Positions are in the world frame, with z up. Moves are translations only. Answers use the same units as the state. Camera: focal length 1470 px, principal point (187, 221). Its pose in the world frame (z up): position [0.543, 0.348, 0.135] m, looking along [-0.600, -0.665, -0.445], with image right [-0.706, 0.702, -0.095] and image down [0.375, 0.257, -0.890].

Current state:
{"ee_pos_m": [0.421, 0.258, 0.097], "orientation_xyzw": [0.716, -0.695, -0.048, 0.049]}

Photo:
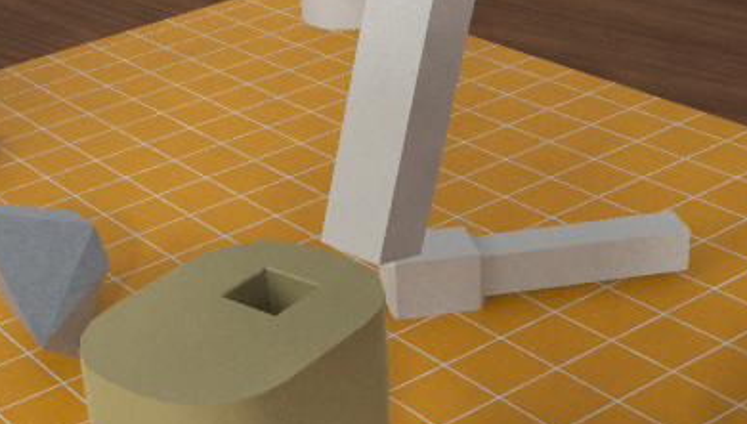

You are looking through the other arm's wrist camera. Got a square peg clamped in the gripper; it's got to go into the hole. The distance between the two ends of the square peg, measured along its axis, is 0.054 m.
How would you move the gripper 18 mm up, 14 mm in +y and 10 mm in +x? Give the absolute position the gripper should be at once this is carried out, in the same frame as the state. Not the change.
[0.431, 0.272, 0.115]
